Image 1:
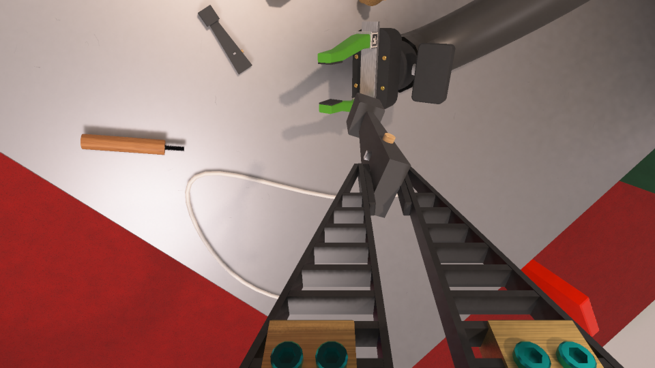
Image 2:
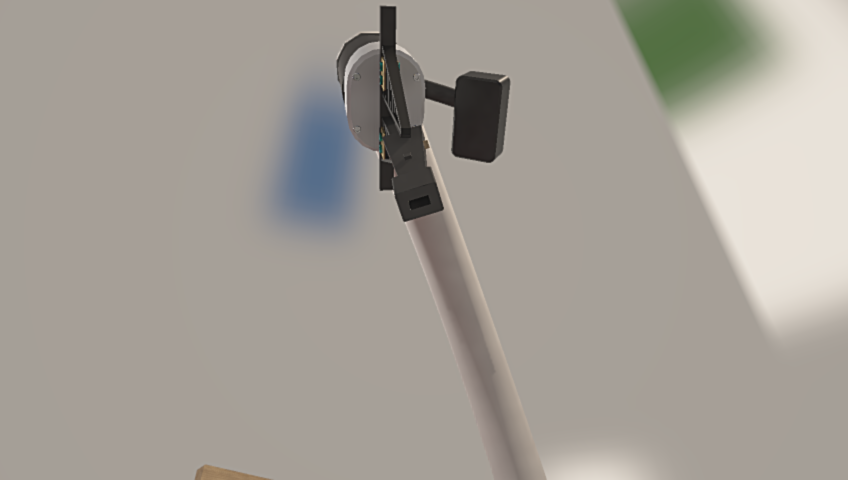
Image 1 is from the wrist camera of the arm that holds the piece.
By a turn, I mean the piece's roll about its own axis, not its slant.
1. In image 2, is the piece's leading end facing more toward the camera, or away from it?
toward
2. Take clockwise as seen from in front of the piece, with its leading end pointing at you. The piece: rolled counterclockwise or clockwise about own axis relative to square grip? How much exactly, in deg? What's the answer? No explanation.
counterclockwise, 18°
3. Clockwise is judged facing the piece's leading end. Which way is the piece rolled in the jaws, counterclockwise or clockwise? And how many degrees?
counterclockwise, 18°
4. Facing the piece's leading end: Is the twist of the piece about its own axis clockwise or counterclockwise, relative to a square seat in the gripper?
counterclockwise
